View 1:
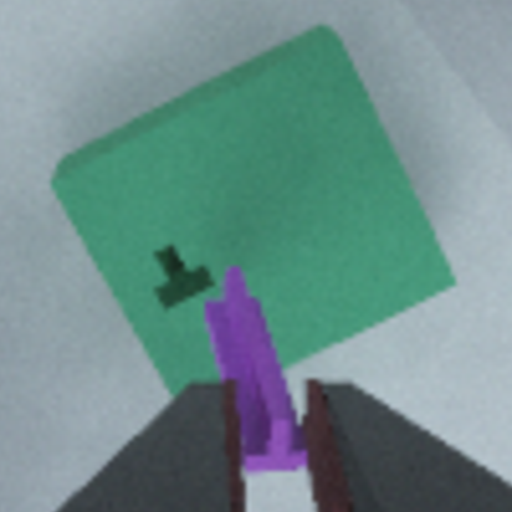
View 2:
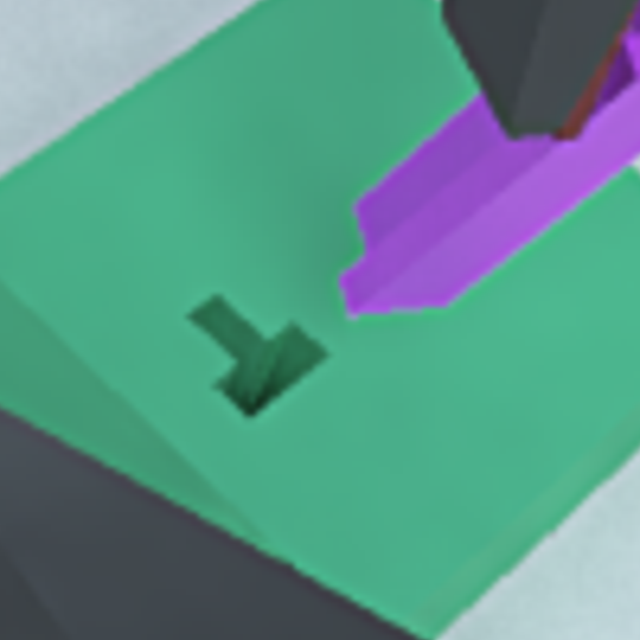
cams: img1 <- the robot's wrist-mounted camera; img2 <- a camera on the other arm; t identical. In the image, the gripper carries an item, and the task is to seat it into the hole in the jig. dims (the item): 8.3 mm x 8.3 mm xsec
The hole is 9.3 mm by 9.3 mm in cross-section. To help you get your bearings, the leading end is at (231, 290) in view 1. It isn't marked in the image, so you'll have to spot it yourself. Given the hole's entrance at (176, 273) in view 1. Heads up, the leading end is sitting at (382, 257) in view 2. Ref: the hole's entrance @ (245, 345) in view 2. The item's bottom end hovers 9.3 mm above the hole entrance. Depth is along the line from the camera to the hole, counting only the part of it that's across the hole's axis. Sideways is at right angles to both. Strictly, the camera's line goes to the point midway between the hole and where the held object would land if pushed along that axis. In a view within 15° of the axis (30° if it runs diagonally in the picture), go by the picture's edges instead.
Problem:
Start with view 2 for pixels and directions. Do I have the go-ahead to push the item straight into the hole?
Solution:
No. Tilt the item's back end 14.3 degrees left and 6.2 degrees farther from the camera, pivoting on its leading end. Twist it 27.5 degrees counterclockwise, as seen from its back end. Shift the item 6 mm left and 5 mm closer to the camera. Then slide it straight in.
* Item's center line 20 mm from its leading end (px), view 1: (254, 365)
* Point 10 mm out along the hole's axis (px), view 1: (177, 292)
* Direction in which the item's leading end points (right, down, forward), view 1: [-0.14, -0.57, 0.81]
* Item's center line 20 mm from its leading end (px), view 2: (522, 140)
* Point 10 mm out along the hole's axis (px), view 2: (281, 266)
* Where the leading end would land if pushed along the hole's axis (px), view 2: (346, 330)
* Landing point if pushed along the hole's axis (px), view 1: (228, 273)
